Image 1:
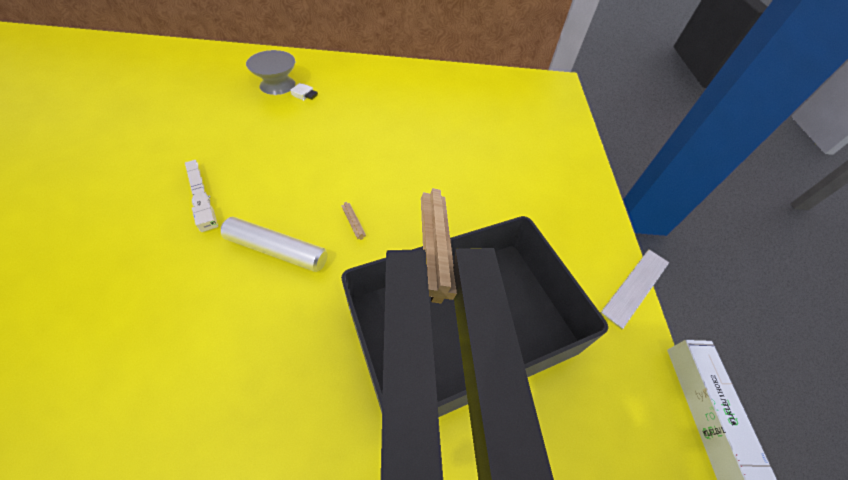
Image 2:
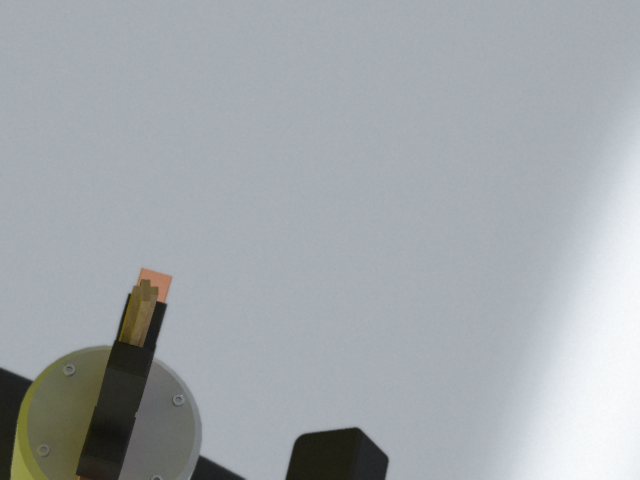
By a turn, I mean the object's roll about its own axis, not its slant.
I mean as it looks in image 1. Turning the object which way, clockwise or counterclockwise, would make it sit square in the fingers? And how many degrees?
counterclockwise, 15.3°
